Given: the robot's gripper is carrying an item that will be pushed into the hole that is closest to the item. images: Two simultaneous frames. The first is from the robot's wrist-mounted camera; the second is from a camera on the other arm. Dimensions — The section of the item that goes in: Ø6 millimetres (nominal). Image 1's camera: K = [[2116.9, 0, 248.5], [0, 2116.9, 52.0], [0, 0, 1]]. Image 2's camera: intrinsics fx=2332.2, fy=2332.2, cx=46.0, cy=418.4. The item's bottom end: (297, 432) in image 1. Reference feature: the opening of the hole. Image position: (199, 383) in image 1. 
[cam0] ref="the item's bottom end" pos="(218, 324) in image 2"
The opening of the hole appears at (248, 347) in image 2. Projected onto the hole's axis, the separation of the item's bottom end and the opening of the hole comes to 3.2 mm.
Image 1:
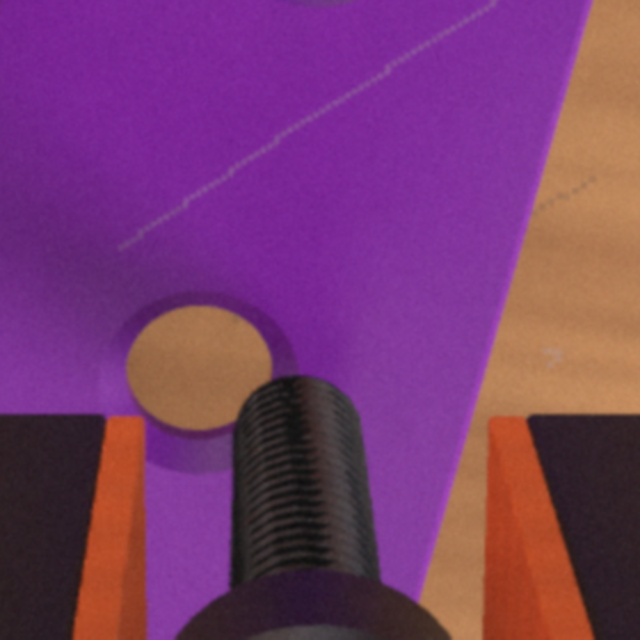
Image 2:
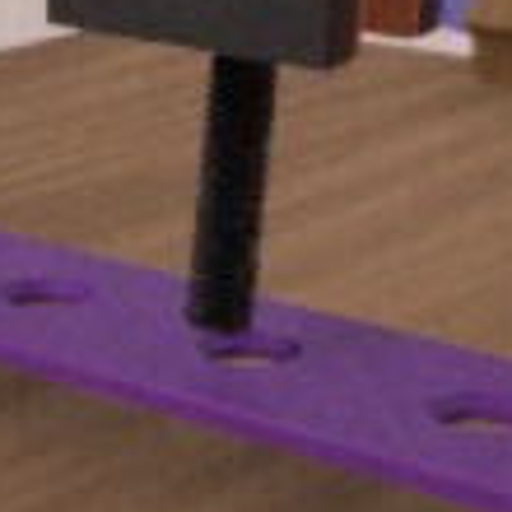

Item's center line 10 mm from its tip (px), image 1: (302, 532)
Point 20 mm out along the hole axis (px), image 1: (208, 617)
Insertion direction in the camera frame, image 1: [-0.04, -0.29, 0.96]
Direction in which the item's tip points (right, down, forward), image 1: [0.00, -0.24, 0.97]
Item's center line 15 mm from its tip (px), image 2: (235, 150)
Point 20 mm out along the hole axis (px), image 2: (256, 119)
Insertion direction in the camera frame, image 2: [0.00, 0.94, 0.35]
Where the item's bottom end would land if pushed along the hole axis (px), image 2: (217, 360)
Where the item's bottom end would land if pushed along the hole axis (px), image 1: (293, 400)
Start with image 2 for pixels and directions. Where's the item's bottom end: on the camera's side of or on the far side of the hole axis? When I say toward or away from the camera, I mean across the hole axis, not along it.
Camera's side
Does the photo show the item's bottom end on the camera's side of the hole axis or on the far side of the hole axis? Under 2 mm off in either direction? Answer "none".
Camera's side
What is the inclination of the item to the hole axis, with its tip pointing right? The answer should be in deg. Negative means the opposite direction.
-4
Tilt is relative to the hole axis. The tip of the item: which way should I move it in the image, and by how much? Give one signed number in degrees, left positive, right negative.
-4°
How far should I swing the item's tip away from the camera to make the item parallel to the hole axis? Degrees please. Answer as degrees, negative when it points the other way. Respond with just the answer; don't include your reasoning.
+1
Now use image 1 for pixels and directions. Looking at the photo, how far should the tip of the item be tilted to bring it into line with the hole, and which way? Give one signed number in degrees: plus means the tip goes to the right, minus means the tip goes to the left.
-2°
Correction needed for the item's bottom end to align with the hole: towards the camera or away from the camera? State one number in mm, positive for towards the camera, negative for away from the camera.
+1.3
